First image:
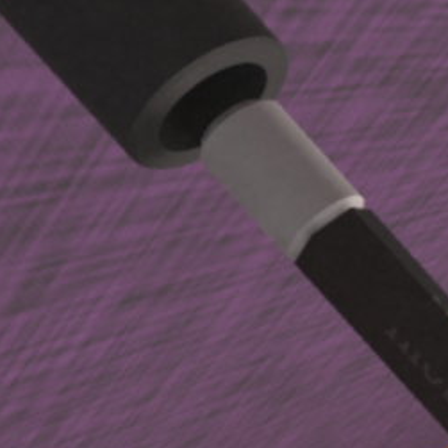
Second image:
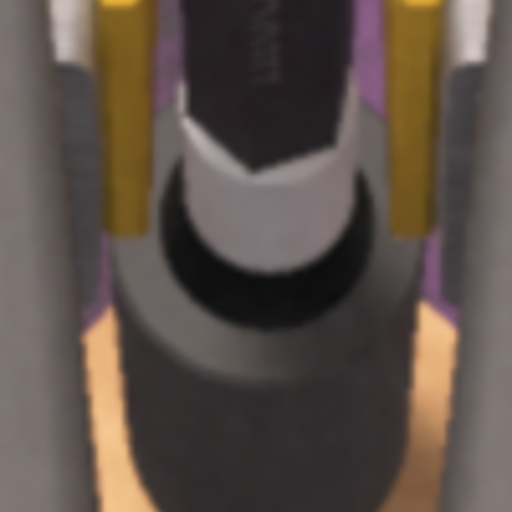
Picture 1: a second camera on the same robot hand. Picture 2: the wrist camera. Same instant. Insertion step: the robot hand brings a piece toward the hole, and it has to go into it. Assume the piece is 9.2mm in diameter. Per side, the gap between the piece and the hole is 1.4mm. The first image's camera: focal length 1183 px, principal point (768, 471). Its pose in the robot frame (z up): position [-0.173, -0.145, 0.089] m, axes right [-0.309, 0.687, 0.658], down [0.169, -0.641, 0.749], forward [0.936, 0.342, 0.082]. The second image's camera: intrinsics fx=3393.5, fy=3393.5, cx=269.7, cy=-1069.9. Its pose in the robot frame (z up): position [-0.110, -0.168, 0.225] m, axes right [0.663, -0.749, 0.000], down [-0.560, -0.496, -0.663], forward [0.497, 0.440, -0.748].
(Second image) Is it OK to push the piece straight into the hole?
Yes. It's lined up and straight, so guide it straight in.
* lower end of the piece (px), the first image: (233, 125)
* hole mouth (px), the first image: (214, 107)
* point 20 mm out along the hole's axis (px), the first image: (358, 267)
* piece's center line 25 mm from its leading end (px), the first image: (411, 323)
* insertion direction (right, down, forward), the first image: [-0.66, -0.75, -0.08]
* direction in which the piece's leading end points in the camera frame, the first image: [-0.66, -0.75, -0.08]
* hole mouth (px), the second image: (266, 220)
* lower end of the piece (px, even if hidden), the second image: (269, 192)
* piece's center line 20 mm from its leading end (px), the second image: (269, 39)
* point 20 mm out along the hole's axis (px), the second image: (266, 71)
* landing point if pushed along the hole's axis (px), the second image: (269, 207)
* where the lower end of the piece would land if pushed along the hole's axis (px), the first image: (218, 109)
